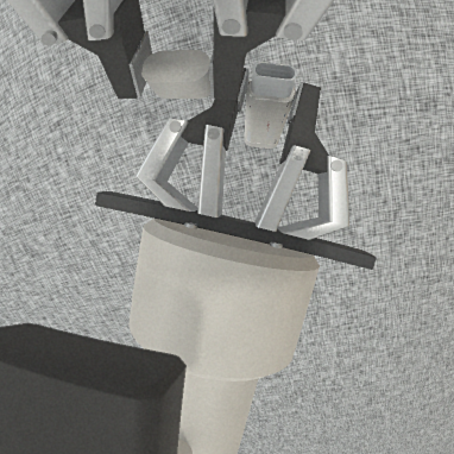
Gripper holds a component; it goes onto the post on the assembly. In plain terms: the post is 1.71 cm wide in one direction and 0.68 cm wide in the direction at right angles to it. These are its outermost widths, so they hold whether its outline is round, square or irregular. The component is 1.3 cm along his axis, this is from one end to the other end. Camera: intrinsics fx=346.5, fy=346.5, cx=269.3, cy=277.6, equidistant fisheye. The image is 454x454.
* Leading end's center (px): [184, 83]
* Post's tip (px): [275, 70]
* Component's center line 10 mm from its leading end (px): [177, 69]
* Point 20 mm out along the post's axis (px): [281, 43]
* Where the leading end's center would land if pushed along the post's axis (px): [189, 96]
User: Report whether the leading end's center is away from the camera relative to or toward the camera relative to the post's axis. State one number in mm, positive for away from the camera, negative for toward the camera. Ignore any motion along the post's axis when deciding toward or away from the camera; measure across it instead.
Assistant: -9
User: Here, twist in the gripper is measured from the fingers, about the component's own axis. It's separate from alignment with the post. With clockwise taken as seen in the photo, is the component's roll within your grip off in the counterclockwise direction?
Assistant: No
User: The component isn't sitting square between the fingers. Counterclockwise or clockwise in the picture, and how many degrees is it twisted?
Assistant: Clockwise, 2.6°
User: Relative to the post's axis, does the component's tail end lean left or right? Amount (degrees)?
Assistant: Left, 6.1 degrees
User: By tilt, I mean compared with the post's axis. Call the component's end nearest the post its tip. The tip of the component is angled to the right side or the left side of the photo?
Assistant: It is angled to the right side.
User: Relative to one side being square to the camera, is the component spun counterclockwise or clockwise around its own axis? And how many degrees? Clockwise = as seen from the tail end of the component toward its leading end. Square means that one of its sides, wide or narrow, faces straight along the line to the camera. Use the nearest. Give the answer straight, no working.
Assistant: Clockwise, 34.9 degrees
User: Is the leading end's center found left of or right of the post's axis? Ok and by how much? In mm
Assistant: Left, 32 mm
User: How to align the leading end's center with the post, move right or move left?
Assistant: Right
